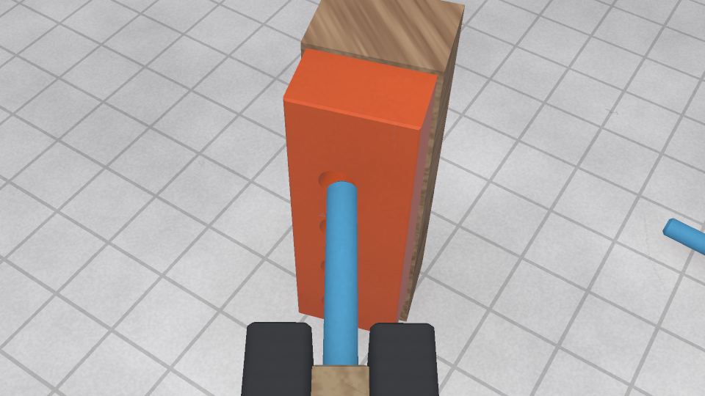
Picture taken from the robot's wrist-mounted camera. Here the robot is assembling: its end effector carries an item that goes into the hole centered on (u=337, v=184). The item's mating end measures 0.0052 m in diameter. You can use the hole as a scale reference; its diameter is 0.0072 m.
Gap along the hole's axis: 4.0 mm

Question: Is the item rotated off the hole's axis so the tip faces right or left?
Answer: Left

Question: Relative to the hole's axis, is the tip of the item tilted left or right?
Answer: Left

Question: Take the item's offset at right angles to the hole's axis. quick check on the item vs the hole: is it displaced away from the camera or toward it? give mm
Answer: toward the camera, 5.0 mm

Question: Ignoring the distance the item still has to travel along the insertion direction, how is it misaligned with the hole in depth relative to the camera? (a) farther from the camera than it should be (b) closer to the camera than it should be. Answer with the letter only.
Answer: b
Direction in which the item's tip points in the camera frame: [0.00, -0.81, 0.59]
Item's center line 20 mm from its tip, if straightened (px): (306, 282)

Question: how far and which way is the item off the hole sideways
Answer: 1.0 mm right

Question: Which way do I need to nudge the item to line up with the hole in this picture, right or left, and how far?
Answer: Left, 1.0 mm
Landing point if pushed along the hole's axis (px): (348, 170)
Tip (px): (342, 187)
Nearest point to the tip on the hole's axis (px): (330, 201)
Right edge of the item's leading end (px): (352, 188)
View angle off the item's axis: 52 deg
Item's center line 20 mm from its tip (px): (341, 287)
